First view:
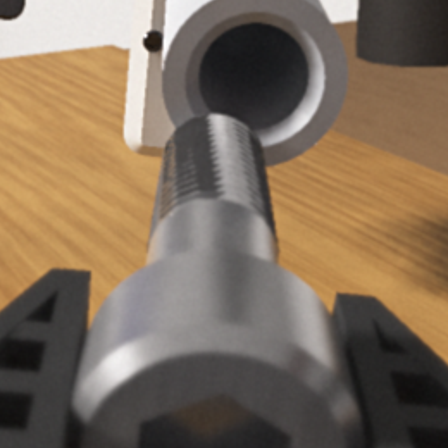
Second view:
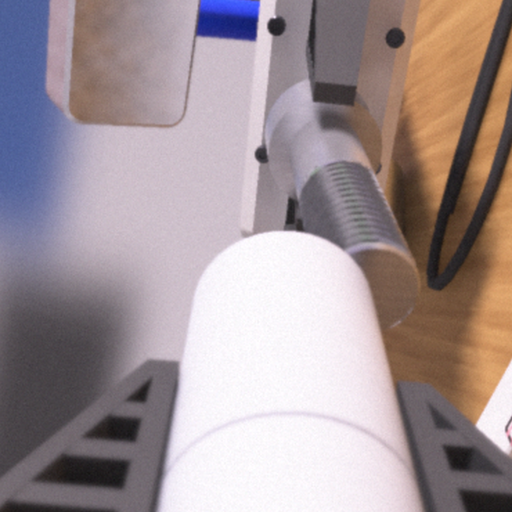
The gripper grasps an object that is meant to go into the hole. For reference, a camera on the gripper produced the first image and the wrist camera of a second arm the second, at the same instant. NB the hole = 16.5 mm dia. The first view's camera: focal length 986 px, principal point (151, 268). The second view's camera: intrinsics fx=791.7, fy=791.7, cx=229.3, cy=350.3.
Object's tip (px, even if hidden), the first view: (212, 161)
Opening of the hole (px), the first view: (254, 81)
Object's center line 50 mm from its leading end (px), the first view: (212, 310)
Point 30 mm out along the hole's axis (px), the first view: (270, 156)
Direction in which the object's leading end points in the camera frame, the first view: [0.06, -0.41, 0.91]
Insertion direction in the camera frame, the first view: [0.03, -0.47, 0.88]
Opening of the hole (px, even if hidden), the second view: (282, 315)
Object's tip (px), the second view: (369, 292)
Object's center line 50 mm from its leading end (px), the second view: (331, 173)
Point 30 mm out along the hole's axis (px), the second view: (280, 238)
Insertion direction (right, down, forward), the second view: [-0.04, 0.51, -0.86]
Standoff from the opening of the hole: 1.0 mm
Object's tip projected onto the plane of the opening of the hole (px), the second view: (370, 295)
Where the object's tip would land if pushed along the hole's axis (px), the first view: (212, 159)
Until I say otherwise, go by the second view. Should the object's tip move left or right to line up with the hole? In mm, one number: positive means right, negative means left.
-13.5
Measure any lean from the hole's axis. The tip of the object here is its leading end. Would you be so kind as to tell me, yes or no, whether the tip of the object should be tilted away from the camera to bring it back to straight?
No
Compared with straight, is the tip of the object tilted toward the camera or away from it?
The tip is tilted 3° away from the camera.
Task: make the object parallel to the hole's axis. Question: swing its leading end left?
Yes
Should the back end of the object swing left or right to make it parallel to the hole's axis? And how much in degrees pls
Right, 3 deg
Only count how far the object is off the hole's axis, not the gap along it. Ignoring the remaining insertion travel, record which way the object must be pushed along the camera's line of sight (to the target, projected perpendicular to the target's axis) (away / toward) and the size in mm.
Away, 1.4 mm
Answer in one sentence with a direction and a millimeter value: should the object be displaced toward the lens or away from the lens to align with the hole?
It should be displaced 1.4 mm away from the lens.
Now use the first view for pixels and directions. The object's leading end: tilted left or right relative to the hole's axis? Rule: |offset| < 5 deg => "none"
none
